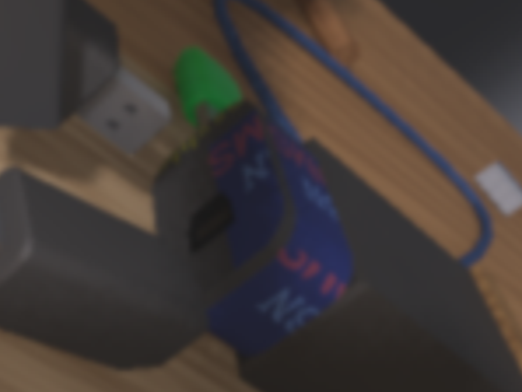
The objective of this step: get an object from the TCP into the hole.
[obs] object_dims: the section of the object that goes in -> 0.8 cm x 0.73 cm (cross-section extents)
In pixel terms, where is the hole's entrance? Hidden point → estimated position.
[209, 220]
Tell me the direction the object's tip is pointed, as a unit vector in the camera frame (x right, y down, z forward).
[0.73, 0.58, 0.37]
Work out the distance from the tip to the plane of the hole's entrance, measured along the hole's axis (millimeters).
15.0
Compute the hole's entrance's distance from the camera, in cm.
13.6 cm
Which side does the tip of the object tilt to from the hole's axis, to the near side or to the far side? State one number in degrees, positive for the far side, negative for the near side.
0
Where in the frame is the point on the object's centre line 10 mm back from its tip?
[98, 84]
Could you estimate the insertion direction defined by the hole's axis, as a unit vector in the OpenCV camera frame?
[0.73, 0.58, 0.37]
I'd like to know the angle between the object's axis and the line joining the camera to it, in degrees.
64
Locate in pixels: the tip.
[149, 124]
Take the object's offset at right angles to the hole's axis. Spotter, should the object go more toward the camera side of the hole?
Yes
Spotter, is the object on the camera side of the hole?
No
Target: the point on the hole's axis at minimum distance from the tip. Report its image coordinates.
[134, 164]
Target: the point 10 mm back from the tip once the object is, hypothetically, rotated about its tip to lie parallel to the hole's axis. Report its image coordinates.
[98, 84]
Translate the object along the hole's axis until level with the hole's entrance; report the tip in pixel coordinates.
[222, 180]
